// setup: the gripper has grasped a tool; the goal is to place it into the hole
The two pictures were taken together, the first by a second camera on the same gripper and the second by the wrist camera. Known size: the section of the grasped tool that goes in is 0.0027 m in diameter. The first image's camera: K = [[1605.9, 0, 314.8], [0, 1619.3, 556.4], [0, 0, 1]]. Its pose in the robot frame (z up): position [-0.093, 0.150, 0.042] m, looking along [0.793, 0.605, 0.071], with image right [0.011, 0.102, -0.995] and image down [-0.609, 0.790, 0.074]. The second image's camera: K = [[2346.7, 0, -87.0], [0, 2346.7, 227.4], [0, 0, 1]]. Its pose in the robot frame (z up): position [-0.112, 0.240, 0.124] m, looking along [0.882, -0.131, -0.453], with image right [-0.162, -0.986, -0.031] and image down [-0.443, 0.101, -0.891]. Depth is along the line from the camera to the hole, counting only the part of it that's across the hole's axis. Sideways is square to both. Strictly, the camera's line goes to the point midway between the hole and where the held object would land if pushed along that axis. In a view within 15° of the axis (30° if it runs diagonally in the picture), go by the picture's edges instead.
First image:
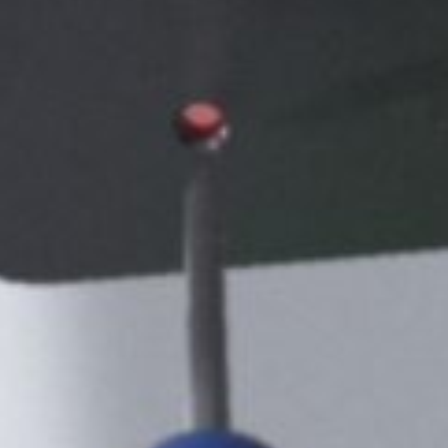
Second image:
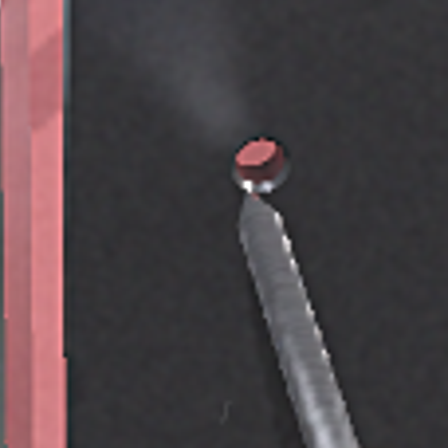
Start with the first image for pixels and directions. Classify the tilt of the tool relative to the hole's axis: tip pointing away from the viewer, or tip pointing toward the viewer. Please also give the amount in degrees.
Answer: 0°
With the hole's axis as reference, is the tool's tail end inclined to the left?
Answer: no
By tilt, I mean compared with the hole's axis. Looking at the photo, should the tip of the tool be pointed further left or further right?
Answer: It should be pointed further right.
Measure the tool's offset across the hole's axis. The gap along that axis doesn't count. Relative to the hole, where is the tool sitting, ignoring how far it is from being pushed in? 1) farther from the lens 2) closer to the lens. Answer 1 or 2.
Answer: 1
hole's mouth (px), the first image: (200, 126)
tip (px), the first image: (202, 171)
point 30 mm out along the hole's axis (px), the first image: (175, 370)
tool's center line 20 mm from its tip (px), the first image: (206, 333)
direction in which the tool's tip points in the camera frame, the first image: [-0.06, -0.70, 0.71]
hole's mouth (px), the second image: (261, 164)
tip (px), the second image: (248, 192)
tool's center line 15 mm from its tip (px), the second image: (290, 318)
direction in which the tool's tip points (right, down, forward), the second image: [-0.04, -0.51, 0.86]
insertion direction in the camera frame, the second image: [-0.06, -0.45, 0.89]
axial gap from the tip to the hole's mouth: 3.8 mm
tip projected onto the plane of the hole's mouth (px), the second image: (238, 167)
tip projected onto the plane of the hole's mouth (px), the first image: (205, 144)
